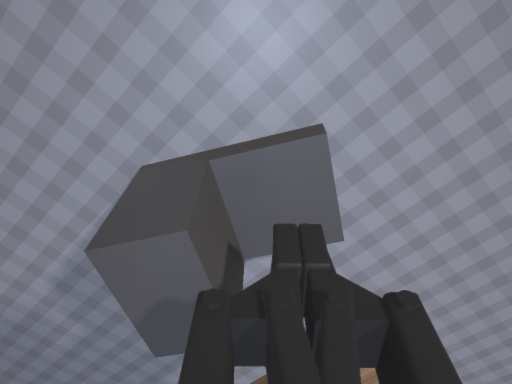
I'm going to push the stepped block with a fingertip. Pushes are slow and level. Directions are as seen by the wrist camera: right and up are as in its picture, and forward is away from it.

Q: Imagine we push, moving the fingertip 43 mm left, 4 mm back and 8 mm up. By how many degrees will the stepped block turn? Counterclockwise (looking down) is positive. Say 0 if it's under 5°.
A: 27

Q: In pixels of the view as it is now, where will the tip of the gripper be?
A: (154, 225)

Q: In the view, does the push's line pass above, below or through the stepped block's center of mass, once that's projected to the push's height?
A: Above it

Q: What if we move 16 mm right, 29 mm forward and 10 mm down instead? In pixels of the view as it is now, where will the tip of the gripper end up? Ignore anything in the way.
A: (327, 261)

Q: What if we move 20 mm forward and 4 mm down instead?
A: (289, 250)

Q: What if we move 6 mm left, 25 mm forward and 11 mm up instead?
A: (272, 209)
